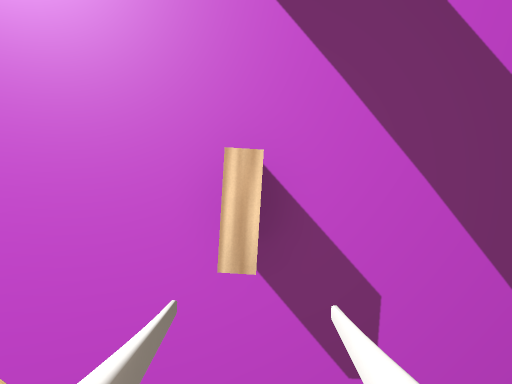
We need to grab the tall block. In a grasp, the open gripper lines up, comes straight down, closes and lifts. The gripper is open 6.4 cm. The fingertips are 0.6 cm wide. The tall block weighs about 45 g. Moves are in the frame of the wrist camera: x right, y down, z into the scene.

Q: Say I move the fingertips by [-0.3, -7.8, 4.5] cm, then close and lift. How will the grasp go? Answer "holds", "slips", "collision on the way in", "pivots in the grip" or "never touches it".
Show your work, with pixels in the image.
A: Open fingertips: [189, 135] and [307, 139]
Their height above the table: 4.2 cm
Way in: clear.
Between the pads: nothing. They close 0.6 cm to the side of it.
Answer: never touches it

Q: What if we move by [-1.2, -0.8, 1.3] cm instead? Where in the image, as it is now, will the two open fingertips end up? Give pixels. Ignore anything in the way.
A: [157, 279] and [299, 283]

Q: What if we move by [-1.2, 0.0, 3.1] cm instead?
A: [167, 287] and [295, 291]
